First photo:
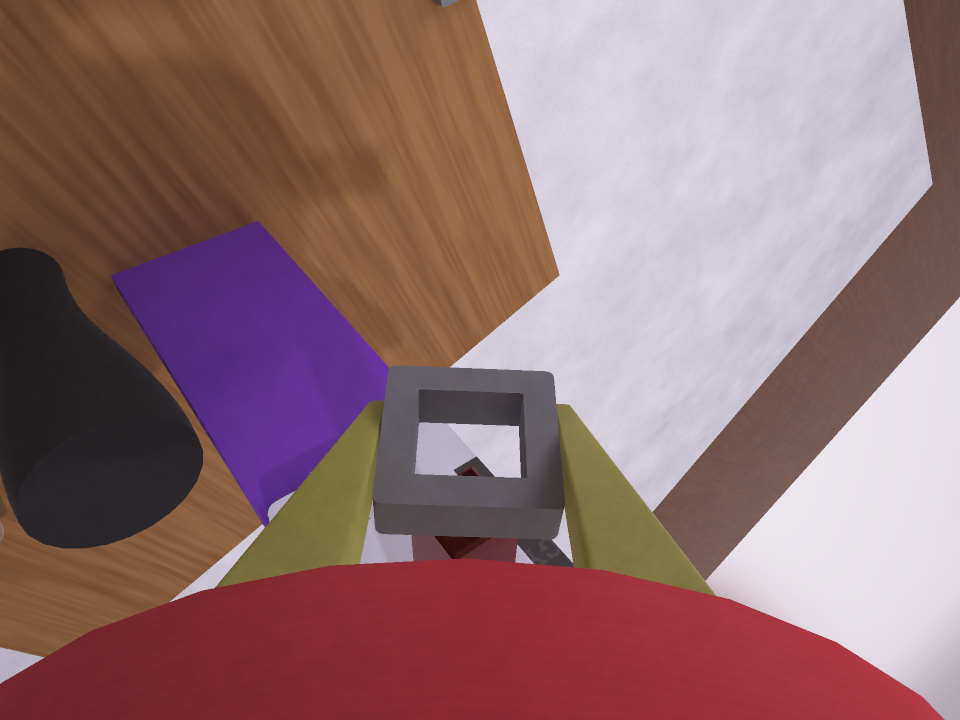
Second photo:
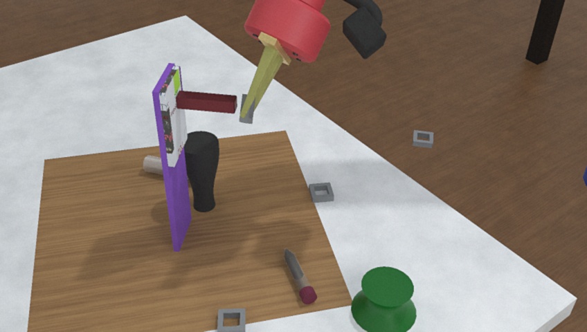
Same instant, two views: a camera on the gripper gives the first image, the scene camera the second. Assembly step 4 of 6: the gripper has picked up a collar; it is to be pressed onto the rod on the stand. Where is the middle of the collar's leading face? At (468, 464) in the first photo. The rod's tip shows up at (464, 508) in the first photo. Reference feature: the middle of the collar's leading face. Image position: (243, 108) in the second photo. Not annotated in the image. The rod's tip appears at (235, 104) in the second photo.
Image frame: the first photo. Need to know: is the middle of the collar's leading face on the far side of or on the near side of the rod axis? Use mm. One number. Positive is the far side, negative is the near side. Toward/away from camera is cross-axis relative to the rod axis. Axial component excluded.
3
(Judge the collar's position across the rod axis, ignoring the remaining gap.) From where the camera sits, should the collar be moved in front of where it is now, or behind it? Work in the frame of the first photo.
in front
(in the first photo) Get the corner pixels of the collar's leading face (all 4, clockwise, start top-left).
(390, 398), (547, 404), (558, 541), (374, 534)
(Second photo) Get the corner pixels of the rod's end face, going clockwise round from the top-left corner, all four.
(236, 96), (237, 106), (235, 112), (234, 102)
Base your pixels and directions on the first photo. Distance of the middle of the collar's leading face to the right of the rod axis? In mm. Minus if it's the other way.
1
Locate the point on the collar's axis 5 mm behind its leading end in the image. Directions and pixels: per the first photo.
(469, 442)
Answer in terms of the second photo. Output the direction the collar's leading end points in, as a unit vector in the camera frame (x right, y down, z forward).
[-0.98, -0.13, 0.12]
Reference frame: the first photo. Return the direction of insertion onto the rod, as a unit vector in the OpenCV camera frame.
[-0.02, 0.69, 0.72]
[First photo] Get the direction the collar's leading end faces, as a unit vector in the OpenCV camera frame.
[-0.05, 0.71, 0.70]
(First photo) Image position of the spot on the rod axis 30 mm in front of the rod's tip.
(465, 377)
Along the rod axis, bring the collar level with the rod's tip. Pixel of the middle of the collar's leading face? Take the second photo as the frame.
(235, 108)
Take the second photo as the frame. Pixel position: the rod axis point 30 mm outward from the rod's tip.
(268, 107)
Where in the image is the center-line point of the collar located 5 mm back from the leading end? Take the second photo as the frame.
(248, 109)
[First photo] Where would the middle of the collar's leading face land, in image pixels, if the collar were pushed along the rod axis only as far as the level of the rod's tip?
(467, 491)
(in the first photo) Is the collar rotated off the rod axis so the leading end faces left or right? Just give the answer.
Left
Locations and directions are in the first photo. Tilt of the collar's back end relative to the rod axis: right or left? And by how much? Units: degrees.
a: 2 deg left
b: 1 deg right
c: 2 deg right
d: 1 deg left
c
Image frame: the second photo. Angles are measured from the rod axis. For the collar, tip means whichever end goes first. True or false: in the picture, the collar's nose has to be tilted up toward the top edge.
False
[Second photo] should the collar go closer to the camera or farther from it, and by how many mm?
farther from the camera, 1 mm
